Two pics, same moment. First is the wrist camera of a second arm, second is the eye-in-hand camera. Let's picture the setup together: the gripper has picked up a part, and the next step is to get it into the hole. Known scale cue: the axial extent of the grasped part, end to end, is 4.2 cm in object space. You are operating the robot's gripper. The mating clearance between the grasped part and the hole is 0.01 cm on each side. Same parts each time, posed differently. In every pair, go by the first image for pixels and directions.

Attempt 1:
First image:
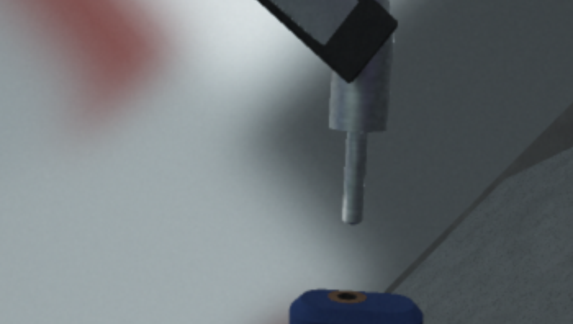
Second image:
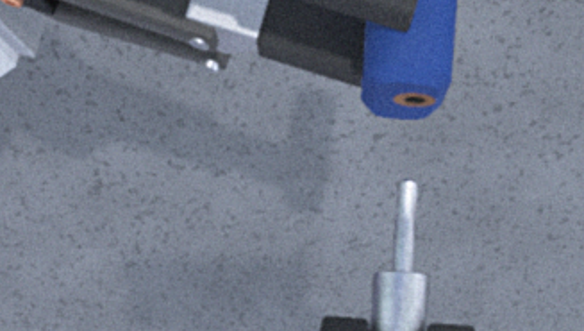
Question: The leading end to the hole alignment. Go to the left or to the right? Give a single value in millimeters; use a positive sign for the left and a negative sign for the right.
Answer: 0.0

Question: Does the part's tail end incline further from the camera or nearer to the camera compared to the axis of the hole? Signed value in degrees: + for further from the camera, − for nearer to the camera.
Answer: 0

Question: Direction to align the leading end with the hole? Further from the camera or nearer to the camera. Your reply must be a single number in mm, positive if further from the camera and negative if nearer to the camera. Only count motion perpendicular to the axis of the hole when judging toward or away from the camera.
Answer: 0.0

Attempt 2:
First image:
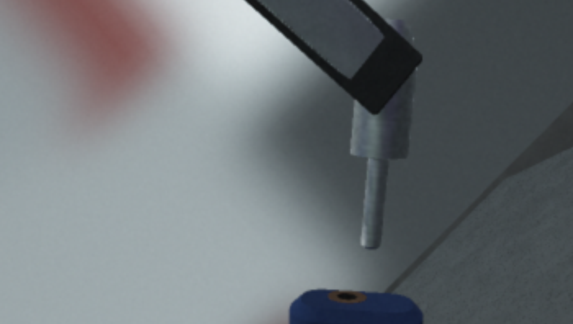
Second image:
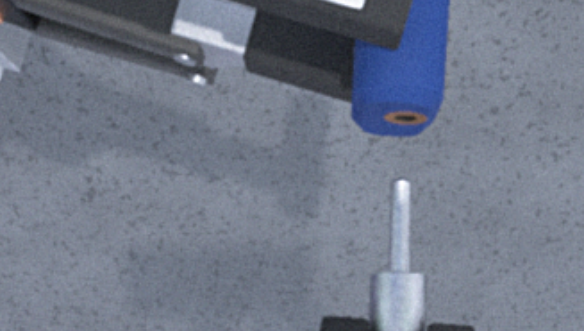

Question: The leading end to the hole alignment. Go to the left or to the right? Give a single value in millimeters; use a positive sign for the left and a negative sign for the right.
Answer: 4.0

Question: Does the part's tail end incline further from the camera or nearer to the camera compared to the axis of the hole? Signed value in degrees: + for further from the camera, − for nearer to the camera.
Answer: 2

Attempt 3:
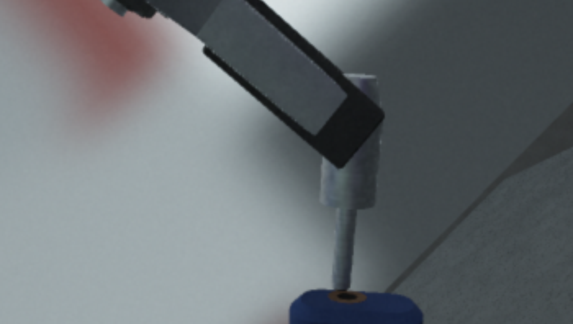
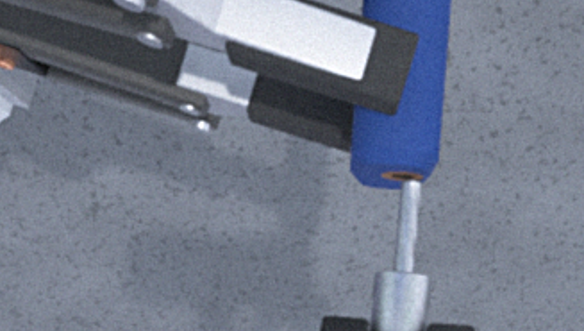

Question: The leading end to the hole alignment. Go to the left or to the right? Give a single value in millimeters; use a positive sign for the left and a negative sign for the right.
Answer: -1.5

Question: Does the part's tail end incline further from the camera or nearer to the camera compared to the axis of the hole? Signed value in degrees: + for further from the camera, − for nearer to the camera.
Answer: -1

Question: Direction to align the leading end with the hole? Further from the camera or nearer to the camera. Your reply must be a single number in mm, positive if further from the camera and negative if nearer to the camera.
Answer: -1.8

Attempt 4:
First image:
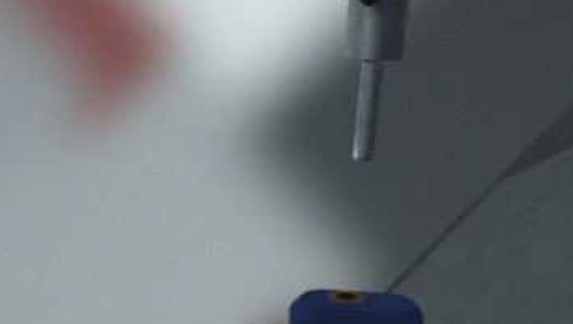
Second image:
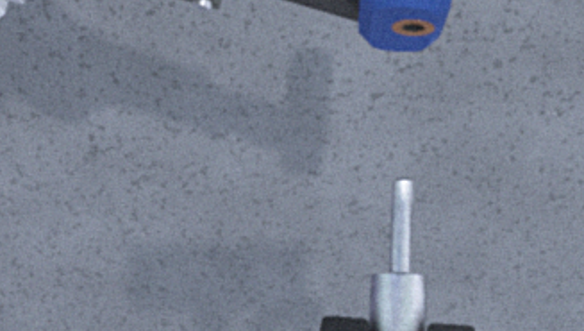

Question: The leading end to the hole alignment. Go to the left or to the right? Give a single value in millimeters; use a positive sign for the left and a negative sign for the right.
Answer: 1.3

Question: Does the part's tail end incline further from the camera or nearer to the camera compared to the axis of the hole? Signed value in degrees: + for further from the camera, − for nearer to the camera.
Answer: 1

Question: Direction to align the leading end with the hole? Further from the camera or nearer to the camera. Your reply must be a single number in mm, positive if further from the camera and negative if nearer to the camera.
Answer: 0.1
